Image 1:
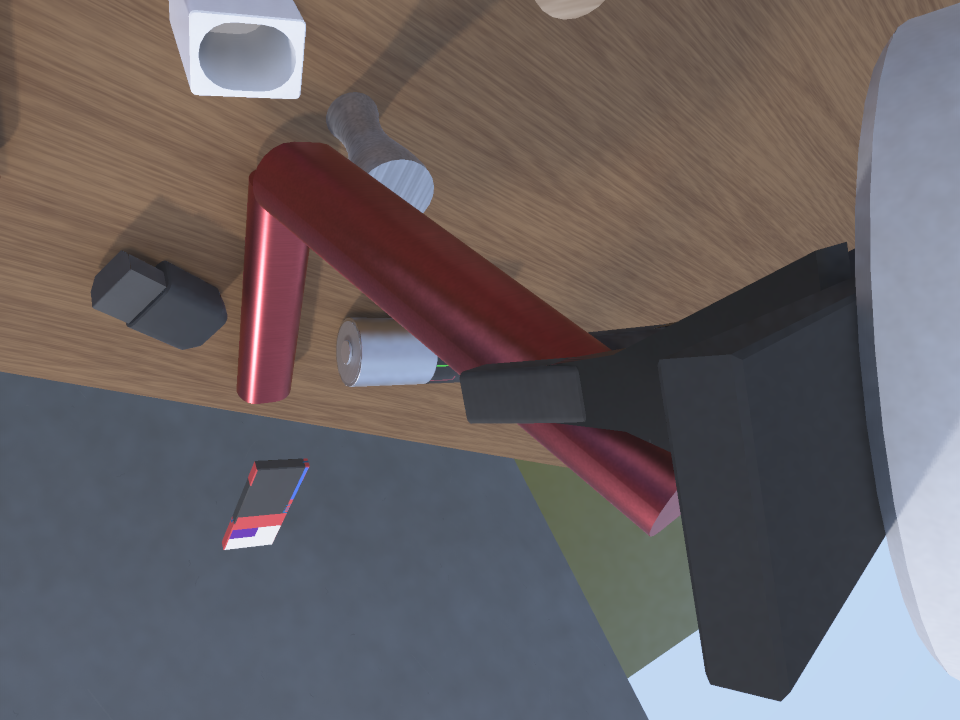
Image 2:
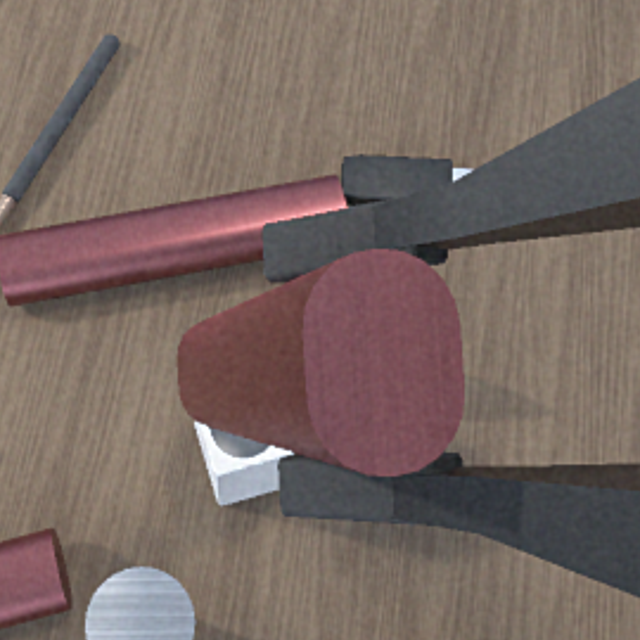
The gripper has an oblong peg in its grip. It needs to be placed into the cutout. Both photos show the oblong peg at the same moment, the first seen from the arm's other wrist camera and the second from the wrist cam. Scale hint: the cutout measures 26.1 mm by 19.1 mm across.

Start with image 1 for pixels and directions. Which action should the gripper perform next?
Tilt the oblong peg's back end 21 degrees left and 4 degrees to the near side, pivoting on its leading end. Roll it 11 degrees counterclockwise, as seen from its back end. Move the oblong peg 6.9 mm to the near side. Then slide it straight in.
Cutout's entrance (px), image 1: (248, 58)
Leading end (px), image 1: (298, 177)
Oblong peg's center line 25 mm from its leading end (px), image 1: (361, 227)
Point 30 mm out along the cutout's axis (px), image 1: (272, 114)
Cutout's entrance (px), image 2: (240, 413)
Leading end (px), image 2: (216, 373)
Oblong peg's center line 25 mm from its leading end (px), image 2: (236, 372)
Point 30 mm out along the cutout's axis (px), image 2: (239, 379)
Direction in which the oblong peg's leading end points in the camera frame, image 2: [-0.16, 0.03, 0.99]
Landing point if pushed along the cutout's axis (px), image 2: (221, 429)
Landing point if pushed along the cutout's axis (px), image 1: (258, 80)
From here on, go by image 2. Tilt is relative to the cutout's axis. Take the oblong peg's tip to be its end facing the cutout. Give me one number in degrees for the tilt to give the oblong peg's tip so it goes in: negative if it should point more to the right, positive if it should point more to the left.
-10°
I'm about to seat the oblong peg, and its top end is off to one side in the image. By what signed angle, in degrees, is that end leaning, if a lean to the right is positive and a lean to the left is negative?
10°
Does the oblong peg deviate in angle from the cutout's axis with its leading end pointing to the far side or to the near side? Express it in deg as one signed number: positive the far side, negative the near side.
19
